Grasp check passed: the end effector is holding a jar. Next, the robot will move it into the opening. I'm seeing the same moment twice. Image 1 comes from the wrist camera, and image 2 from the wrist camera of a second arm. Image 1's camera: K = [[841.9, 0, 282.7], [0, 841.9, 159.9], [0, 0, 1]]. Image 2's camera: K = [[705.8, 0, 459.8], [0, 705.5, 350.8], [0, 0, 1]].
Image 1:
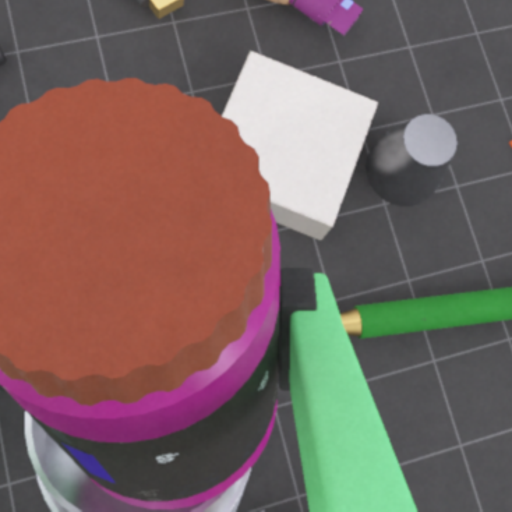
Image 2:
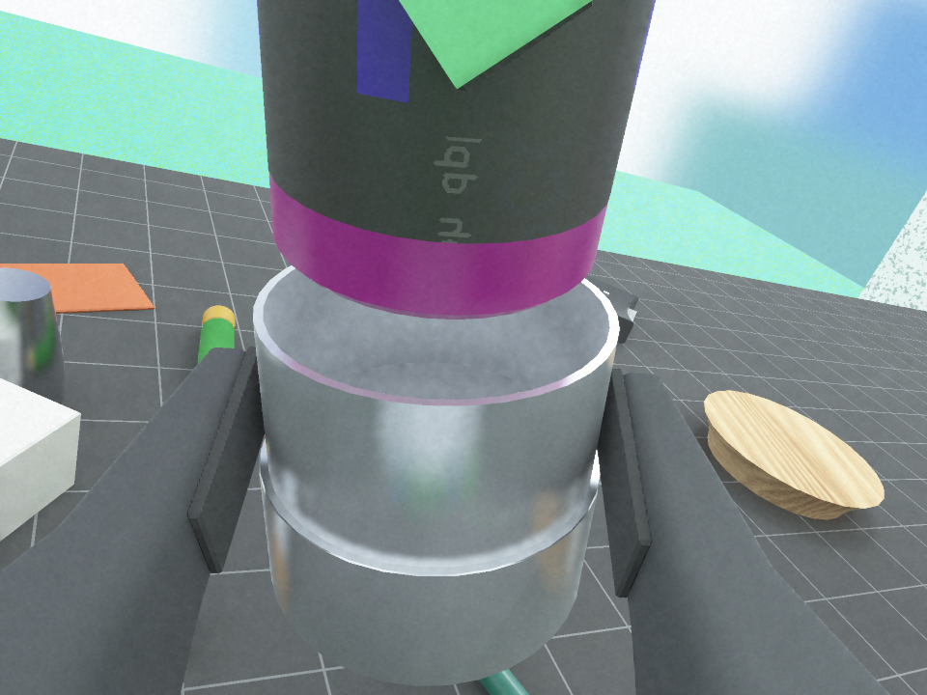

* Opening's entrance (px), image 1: [143, 408]
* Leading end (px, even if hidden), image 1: [171, 397]
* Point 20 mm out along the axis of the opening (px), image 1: [141, 382]
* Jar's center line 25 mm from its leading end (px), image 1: [159, 365]
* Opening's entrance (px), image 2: [438, 303]
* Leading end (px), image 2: [436, 238]
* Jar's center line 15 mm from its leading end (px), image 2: [443, 146]
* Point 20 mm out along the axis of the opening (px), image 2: [444, 177]
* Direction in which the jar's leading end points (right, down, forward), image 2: [-0.09, 0.81, 0.58]
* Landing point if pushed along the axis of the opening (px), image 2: [434, 285]
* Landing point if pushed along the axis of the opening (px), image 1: [171, 407]
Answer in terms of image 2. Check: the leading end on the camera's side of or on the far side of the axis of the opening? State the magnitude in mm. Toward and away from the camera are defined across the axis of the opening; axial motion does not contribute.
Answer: 7 mm to the far side
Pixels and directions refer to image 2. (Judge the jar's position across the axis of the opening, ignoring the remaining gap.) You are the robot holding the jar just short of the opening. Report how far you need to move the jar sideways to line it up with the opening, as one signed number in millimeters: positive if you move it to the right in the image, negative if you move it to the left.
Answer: +1 mm
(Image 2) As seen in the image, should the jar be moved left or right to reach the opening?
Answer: Right
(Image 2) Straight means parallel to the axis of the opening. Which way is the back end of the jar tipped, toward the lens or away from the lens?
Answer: Toward the lens
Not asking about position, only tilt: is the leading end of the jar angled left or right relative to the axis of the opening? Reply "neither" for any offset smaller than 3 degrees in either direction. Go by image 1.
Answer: Right
